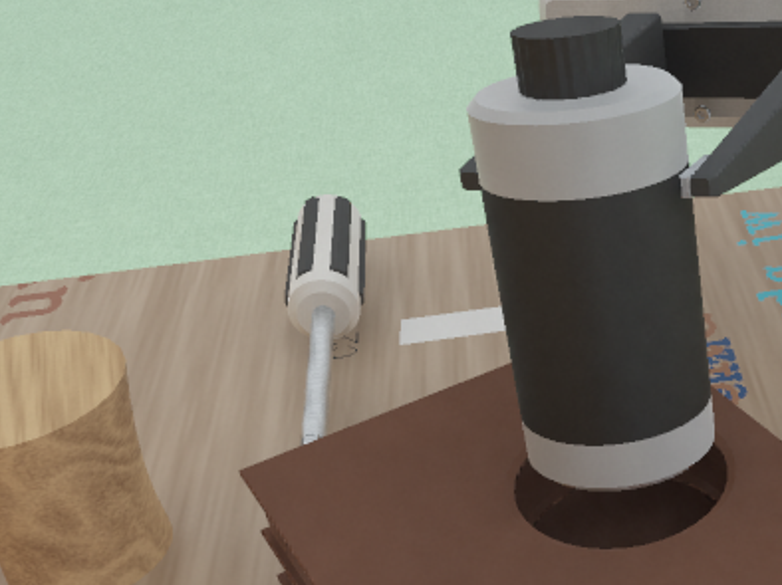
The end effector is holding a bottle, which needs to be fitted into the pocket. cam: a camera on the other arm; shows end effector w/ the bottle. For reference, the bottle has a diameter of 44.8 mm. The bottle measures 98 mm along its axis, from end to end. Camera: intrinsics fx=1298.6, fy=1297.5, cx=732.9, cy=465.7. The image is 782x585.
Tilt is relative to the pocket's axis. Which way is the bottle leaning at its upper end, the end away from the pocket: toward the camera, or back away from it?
Back away from it
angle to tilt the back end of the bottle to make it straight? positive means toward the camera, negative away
+9°
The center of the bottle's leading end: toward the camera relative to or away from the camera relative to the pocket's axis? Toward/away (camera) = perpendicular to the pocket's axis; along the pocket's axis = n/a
Away
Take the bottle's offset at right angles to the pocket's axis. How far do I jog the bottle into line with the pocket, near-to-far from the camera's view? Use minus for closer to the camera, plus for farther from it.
-2.2 mm
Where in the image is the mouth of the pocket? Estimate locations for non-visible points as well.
[620, 474]
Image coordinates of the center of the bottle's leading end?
[622, 447]
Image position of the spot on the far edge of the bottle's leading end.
[617, 410]
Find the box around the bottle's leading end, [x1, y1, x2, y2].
[538, 409, 707, 490]
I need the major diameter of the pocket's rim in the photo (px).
215 px
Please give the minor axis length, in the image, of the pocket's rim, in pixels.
131 px
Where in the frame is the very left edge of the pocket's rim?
[513, 488]
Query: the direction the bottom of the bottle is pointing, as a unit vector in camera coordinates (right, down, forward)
[0.08, 0.87, 0.49]
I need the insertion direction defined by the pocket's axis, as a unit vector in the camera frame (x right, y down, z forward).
[0.05, 0.79, 0.62]
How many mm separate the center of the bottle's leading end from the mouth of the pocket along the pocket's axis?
6.2 mm
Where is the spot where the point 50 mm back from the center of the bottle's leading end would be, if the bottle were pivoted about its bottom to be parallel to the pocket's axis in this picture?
[598, 263]
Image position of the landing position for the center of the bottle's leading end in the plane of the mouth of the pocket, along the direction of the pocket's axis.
[625, 468]
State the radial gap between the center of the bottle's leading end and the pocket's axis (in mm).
2.5 mm
